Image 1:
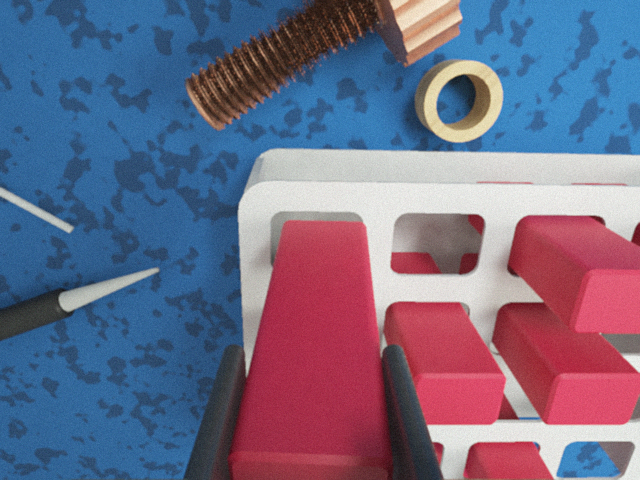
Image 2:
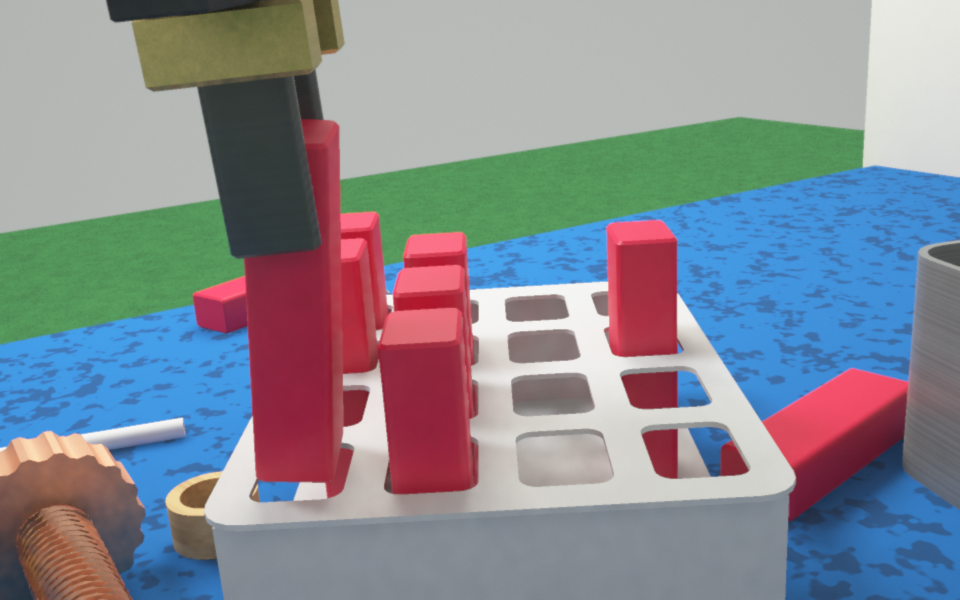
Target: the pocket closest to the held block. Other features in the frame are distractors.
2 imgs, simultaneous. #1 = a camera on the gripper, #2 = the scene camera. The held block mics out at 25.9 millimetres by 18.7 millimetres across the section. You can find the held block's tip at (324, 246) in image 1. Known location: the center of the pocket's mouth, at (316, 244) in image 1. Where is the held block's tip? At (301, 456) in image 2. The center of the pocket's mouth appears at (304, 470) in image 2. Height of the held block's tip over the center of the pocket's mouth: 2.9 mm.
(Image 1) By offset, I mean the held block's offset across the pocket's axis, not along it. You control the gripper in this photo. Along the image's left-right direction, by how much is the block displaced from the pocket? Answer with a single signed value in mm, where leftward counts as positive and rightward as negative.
-2 mm
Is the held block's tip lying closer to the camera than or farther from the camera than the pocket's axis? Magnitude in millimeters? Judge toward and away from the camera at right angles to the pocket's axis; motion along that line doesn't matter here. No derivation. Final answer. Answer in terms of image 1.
0 mm
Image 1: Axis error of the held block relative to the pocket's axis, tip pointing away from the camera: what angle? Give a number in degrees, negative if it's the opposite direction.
-5
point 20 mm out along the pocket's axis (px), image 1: (318, 272)
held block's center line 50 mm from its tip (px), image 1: (317, 358)
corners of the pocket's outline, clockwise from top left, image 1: (269, 210), (364, 211), (360, 276), (270, 275)
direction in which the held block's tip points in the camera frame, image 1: [0.05, -0.48, 0.87]
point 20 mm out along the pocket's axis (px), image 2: (294, 396)
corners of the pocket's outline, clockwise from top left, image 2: (270, 446), (356, 441), (341, 498), (245, 503)
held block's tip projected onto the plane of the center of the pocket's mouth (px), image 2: (302, 466)
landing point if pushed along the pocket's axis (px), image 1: (323, 242)
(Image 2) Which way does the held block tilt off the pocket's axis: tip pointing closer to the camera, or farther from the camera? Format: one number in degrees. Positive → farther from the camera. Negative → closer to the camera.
+5
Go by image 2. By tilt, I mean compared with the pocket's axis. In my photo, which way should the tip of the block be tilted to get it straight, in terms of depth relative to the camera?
Toward the camera
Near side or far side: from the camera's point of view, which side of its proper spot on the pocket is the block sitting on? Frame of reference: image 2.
Far side
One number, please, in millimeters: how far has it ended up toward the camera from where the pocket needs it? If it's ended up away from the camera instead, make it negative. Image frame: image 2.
-2 mm
